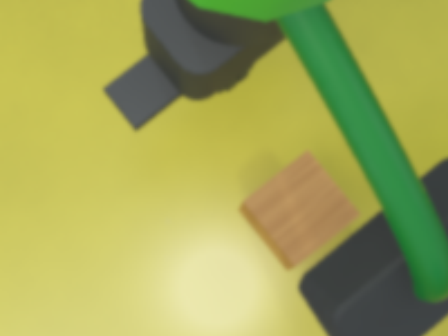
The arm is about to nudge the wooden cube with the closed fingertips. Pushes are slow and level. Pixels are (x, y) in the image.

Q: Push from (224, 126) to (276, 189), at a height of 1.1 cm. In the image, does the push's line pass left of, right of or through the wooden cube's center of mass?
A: Through it

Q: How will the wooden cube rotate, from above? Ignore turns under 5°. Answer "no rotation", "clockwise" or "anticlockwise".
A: no rotation
